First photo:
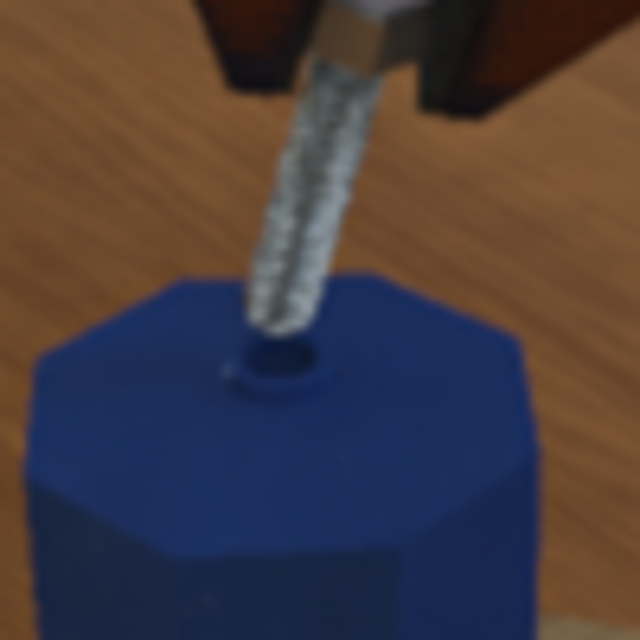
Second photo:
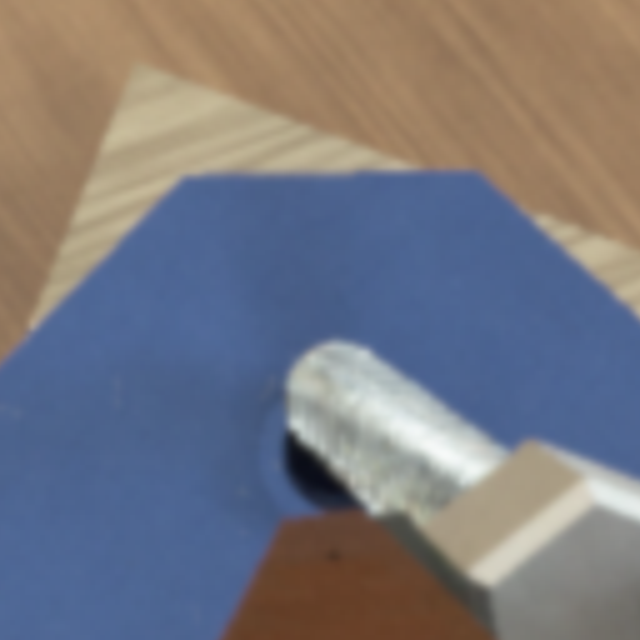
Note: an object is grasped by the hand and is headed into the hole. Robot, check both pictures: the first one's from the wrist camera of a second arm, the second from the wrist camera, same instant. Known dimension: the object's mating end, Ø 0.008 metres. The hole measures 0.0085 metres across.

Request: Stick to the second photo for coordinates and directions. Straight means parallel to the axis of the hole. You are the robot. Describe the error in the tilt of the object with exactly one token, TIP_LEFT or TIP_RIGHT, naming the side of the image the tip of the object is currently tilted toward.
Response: TIP_LEFT

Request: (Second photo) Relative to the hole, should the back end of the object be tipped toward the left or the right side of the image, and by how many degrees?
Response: Toward the left side, 13 degrees

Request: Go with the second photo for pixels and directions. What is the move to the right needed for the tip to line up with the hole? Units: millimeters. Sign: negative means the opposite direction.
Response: 0.1

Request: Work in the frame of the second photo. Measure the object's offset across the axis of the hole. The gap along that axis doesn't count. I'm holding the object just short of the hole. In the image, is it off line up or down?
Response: up

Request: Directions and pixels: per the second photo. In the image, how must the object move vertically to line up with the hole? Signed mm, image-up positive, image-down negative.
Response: -4.3 mm

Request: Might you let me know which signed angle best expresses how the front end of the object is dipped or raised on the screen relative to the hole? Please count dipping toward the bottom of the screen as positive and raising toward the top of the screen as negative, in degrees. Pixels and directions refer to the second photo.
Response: -13°
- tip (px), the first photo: (276, 309)
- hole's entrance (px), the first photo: (279, 357)
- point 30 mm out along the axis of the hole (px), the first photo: (270, 112)
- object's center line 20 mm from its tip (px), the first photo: (315, 176)
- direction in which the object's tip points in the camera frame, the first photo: [-0.25, 0.74, 0.63]
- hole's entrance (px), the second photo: (339, 455)
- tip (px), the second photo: (336, 396)
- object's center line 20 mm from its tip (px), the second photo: (424, 471)
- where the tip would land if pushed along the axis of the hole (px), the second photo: (335, 396)
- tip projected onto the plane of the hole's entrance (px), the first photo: (277, 336)
